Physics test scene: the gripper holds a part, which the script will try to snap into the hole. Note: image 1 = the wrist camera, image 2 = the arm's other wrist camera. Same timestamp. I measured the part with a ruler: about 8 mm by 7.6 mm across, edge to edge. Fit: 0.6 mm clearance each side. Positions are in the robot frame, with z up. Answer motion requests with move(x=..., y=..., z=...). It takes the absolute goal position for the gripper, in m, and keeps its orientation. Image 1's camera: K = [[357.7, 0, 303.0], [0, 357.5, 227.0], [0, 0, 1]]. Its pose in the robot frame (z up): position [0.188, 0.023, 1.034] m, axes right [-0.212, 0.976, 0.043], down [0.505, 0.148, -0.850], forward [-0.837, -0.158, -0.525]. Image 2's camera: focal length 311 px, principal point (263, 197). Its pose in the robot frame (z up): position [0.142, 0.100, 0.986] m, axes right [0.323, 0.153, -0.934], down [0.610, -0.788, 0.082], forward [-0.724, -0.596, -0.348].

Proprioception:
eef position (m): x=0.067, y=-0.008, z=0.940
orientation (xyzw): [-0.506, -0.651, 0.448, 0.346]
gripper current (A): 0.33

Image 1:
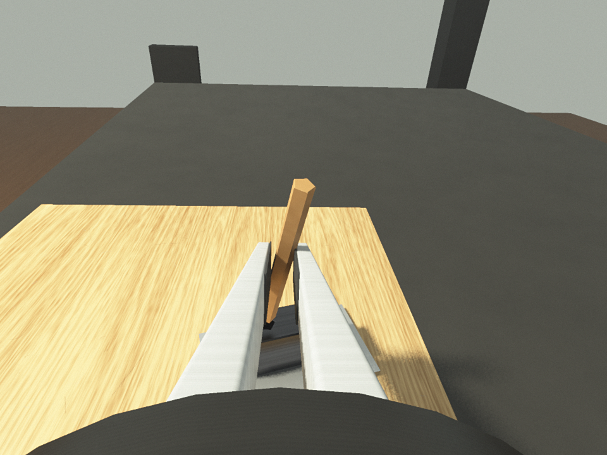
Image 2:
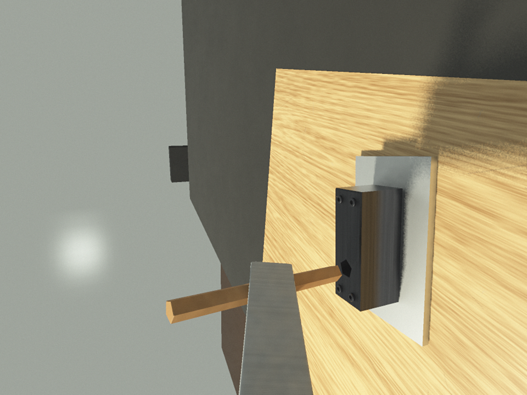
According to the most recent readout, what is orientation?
[-0.506, -0.651, 0.448, 0.346]
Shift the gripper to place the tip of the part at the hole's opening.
move(x=0.065, y=-0.010, z=0.932)
